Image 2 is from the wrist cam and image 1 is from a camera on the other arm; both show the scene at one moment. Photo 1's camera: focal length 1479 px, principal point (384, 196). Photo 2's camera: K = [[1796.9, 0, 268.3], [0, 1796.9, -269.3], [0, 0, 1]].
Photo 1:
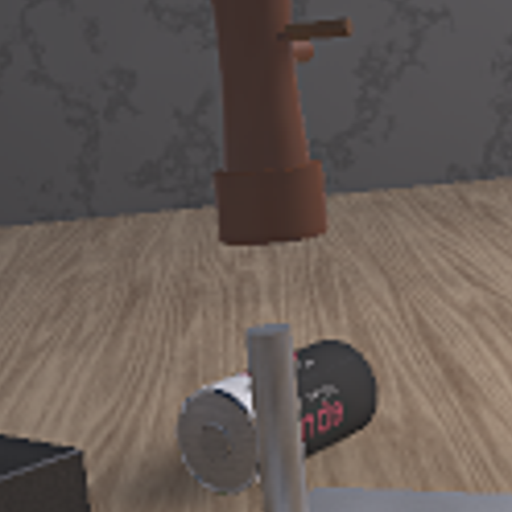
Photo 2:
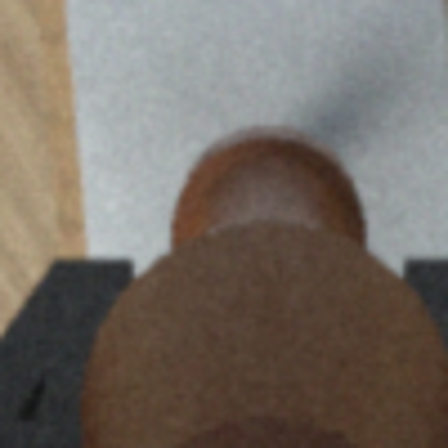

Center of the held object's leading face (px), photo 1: (274, 236)
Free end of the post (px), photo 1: (268, 328)
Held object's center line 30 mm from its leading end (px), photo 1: (252, 22)
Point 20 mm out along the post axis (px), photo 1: (254, 190)
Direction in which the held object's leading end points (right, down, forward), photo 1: [0.09, 0.99, 0.11]
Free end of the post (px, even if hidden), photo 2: (305, 209)
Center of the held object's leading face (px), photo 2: (268, 218)
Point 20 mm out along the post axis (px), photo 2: (308, 243)
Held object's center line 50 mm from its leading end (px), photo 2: (268, 356)
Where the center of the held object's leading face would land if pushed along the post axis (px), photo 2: (269, 197)
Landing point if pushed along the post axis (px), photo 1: (283, 330)
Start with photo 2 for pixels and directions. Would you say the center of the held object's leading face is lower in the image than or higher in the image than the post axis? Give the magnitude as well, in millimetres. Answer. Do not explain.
Higher, 1 mm
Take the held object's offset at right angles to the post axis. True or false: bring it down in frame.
True
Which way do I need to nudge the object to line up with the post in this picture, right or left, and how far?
Right, 3 mm
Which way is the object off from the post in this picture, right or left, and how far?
Left, 3 mm
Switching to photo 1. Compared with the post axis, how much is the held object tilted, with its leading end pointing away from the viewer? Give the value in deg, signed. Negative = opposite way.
-1
